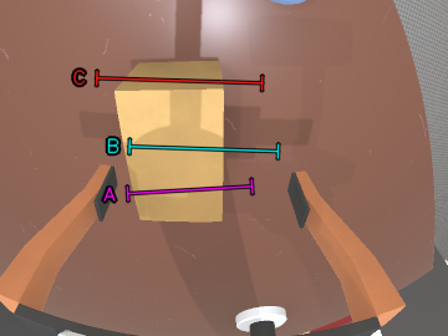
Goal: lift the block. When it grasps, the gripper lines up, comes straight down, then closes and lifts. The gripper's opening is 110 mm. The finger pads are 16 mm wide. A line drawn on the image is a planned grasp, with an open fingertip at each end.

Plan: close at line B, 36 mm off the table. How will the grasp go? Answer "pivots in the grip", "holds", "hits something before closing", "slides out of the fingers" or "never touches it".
holds
